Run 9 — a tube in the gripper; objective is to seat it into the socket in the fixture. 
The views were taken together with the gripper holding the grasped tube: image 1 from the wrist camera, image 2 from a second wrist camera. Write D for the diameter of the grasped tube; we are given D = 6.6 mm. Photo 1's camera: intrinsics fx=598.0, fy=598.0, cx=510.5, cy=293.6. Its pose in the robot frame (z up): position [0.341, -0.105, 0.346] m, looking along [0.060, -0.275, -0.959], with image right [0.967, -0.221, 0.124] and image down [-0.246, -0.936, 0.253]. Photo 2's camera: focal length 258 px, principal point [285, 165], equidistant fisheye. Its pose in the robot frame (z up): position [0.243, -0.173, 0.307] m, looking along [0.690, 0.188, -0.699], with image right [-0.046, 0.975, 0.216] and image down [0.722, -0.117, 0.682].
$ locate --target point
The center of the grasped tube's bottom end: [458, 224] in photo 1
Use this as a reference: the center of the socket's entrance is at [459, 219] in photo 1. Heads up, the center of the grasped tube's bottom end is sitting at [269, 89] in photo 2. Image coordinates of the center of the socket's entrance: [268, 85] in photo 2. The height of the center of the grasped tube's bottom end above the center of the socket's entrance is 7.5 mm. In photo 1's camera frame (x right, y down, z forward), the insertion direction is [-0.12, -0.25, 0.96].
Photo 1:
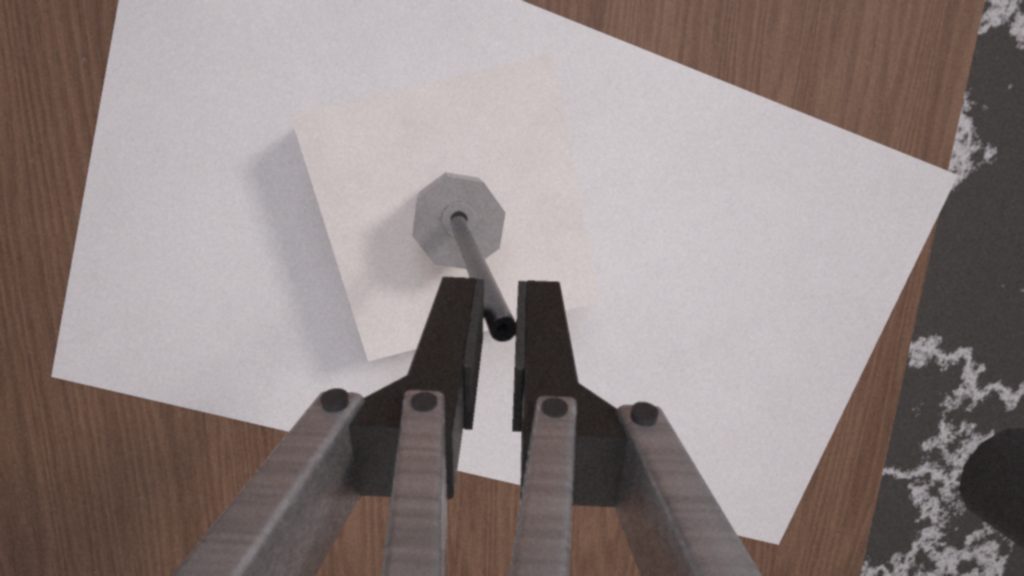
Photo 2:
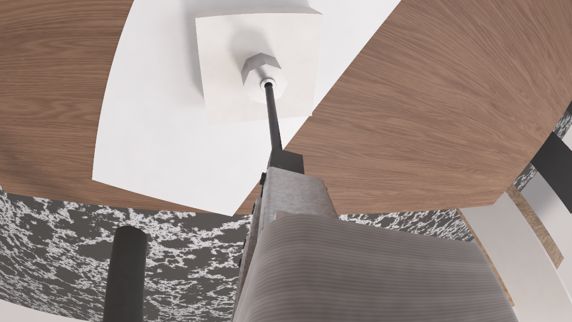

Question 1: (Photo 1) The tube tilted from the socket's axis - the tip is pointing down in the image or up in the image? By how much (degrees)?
Up, 5.2 degrees
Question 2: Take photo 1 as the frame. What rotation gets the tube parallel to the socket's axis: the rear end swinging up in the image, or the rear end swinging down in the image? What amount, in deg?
Up, 5.2 degrees
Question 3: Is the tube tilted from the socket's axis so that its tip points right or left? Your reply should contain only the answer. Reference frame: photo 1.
Left
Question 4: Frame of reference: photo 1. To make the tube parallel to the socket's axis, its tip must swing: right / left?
Right
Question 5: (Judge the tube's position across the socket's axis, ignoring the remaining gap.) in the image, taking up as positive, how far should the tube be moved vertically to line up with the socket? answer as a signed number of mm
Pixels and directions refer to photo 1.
+0.8 mm
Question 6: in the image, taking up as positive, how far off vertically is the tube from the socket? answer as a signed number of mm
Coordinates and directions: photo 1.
-0.8 mm
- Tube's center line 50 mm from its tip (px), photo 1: [474, 261]
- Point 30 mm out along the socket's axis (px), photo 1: [462, 231]
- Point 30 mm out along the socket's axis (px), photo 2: [274, 102]
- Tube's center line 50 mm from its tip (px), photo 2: [273, 124]
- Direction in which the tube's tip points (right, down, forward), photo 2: [-0.11, -0.71, 0.69]
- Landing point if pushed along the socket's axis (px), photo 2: [267, 85]
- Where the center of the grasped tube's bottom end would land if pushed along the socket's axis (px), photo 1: [457, 221]
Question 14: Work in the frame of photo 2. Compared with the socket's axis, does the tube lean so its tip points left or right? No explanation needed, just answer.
Right
